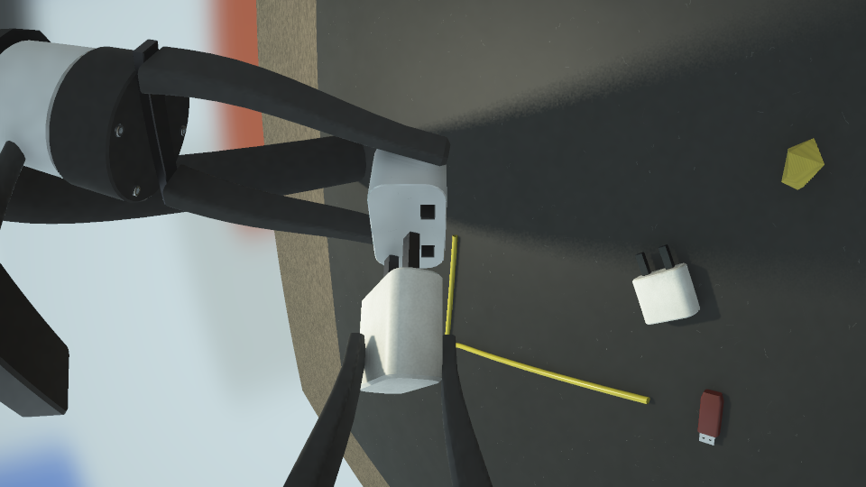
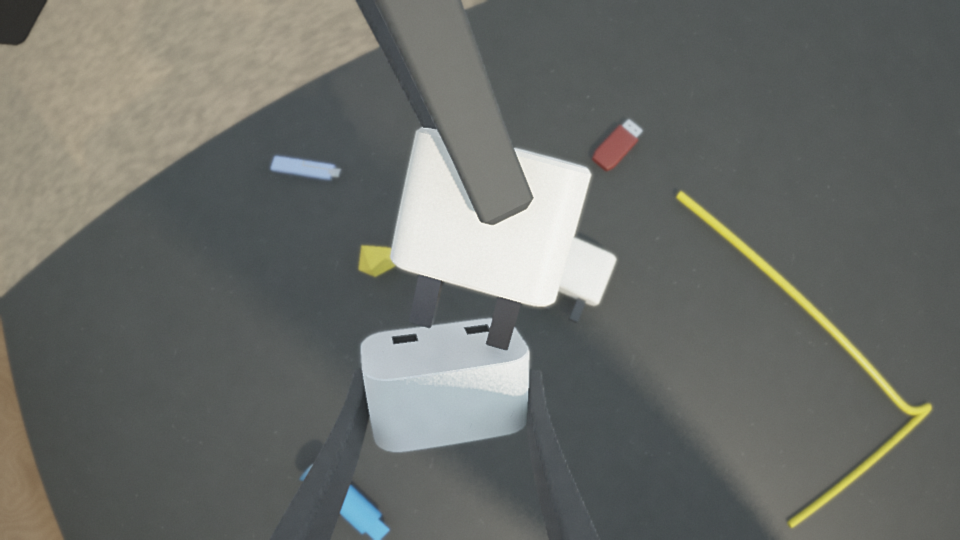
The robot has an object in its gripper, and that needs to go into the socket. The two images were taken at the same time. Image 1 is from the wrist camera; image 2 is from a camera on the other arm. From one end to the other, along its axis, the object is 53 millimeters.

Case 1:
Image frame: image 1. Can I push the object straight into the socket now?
No. Tilt the object's back end 15.5° towards the camera, pivoting on its tip. Turn it 23.4° counterclockwise, as seen from its back end. Shift the object 9.9 mm right and 4.0 mm towards the camera. Then push it straight in.
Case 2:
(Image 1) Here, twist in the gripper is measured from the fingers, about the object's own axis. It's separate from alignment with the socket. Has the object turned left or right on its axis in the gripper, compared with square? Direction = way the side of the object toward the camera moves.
right
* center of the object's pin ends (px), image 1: [401, 247]
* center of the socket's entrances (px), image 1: [427, 232]
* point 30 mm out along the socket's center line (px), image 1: [426, 298]
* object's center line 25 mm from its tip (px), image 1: [398, 310]
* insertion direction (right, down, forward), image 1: [0.01, -0.75, 0.66]
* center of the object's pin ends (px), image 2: [458, 334]
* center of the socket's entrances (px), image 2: [441, 334]
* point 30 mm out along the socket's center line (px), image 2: [435, 237]
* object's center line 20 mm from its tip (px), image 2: [475, 267]
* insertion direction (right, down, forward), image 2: [0.03, 0.94, 0.35]
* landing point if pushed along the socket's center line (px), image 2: [459, 348]
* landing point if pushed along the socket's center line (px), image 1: [401, 238]
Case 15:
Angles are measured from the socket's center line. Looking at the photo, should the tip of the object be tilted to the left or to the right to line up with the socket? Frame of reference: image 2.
To the right.
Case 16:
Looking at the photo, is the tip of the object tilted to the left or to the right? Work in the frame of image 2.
To the left.
